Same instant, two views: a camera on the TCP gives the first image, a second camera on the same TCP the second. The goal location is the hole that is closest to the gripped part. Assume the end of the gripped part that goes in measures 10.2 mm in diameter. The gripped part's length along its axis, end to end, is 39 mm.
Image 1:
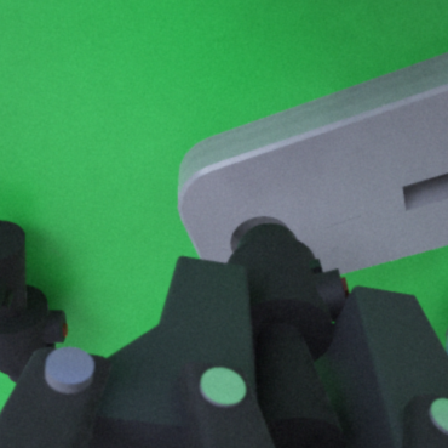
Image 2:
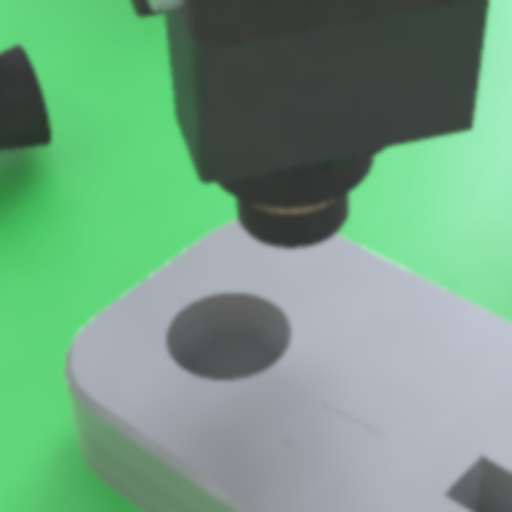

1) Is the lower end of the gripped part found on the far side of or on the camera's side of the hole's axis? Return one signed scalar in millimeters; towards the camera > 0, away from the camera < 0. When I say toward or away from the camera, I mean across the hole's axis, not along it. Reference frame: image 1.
7
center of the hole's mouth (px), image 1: (261, 241)
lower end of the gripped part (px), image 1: (267, 246)
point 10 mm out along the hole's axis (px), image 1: (265, 277)
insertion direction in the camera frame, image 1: [0.00, -0.74, 0.68]
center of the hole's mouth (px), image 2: (228, 334)
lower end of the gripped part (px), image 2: (293, 213)
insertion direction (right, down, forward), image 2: [0.04, 0.80, 0.59]
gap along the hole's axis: 11 mm
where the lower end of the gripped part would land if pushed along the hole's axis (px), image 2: (297, 304)
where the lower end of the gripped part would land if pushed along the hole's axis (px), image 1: (262, 208)
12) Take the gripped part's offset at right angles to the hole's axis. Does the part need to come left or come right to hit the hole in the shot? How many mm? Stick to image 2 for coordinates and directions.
Left, 7 mm
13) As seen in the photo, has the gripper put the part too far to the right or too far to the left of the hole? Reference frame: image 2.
It has put it too far to the right.
